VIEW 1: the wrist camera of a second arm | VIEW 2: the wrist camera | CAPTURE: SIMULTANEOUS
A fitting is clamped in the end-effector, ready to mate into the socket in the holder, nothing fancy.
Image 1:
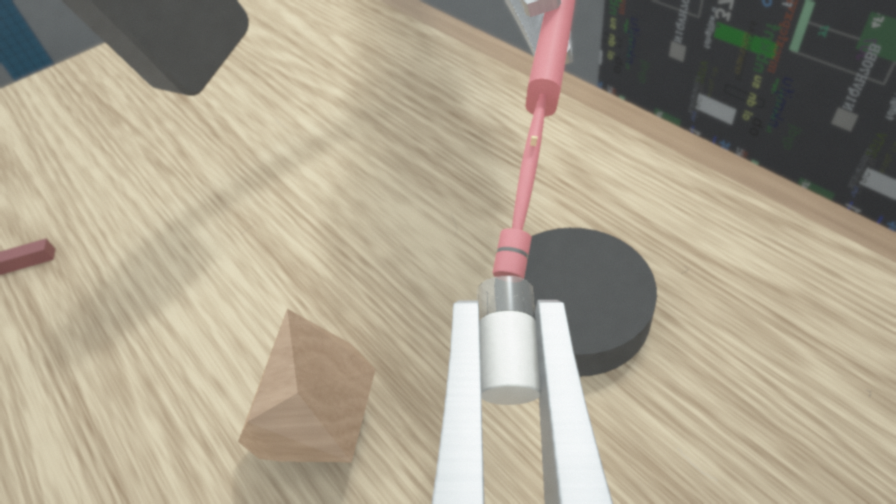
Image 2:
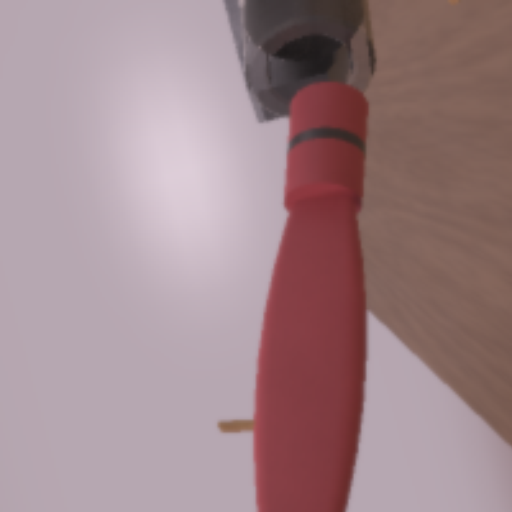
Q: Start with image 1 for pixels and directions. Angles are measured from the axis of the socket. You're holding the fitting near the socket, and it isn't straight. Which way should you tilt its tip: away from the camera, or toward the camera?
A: toward
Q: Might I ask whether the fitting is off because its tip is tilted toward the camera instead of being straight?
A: No
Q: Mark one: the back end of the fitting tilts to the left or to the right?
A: right
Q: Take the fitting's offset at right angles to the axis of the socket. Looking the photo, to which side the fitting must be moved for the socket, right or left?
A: Left
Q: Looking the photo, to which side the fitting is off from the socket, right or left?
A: Right
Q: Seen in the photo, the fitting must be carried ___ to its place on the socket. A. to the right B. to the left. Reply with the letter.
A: B
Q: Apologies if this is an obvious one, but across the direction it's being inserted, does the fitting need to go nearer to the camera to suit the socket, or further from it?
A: nearer
